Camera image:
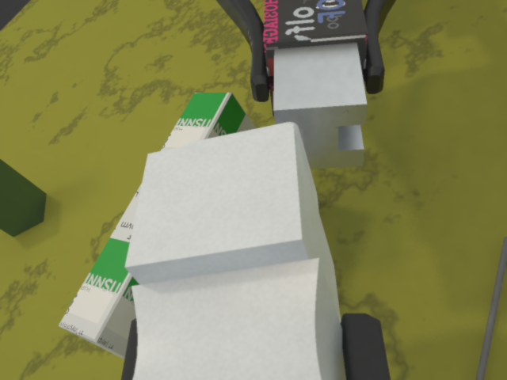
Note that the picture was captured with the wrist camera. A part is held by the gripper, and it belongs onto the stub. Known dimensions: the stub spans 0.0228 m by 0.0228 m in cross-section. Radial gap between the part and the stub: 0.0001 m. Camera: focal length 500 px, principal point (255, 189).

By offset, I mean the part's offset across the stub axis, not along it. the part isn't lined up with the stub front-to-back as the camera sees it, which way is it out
back, away from the camera
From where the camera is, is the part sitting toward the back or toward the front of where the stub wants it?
back
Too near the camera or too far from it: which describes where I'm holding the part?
Too far from it.
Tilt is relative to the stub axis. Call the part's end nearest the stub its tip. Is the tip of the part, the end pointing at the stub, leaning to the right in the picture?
No
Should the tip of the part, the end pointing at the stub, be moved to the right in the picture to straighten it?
Yes
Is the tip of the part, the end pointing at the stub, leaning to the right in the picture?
No
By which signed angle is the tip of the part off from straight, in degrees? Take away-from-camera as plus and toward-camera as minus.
+2°
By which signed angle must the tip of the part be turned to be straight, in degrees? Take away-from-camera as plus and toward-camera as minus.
-2°
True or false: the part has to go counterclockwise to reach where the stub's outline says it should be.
False.
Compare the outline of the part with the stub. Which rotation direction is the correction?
Clockwise
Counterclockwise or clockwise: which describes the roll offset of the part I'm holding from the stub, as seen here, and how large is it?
Counterclockwise, 9°.
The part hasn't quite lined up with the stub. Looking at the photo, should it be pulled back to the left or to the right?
It should be pulled back to the right.
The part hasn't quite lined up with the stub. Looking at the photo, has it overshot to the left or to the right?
It has overshot to the left.
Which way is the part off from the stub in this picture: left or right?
left
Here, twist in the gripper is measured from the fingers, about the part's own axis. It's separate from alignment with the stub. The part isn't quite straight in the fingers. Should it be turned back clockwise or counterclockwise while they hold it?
It should be turned back clockwise, 15 degrees.
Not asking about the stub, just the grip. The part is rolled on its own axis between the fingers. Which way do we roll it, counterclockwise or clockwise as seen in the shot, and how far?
Clockwise, 15°
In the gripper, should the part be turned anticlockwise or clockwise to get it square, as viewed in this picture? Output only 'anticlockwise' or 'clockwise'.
clockwise
